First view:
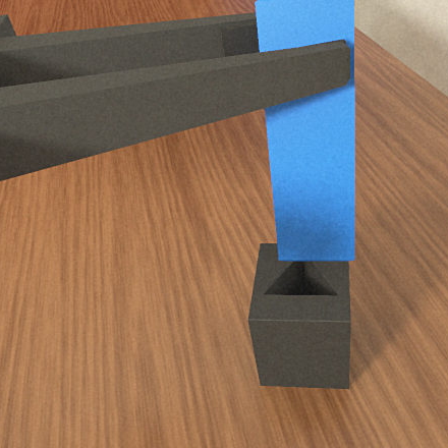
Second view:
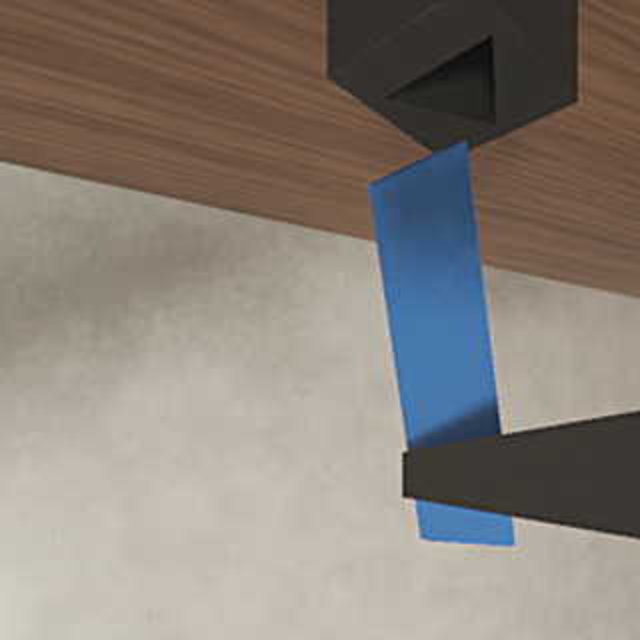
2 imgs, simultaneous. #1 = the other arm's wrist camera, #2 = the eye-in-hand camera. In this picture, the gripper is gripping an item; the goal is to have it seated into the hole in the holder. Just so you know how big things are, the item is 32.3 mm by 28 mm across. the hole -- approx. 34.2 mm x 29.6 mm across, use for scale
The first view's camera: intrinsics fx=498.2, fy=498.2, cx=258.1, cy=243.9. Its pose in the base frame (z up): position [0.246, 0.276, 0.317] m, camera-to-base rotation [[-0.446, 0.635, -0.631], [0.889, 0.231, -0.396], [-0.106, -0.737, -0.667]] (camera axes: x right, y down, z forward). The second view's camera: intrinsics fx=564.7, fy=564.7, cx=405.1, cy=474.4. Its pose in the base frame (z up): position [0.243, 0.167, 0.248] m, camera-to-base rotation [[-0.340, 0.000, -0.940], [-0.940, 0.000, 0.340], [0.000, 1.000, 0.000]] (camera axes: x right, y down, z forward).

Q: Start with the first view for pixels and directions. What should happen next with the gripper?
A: Tilt the item's tail end 12° toward the camera, pivoting on its tip. Move the item 8 mm left. Then slide it straight in.
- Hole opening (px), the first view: (301, 278)
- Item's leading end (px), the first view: (317, 251)
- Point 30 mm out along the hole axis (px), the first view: (297, 230)
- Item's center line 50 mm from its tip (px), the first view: (312, 142)
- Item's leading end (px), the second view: (433, 168)
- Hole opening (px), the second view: (456, 91)
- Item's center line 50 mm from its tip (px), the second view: (458, 354)
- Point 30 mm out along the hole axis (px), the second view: (456, 206)
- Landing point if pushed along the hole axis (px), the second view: (433, 106)
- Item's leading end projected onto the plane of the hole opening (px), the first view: (318, 277)
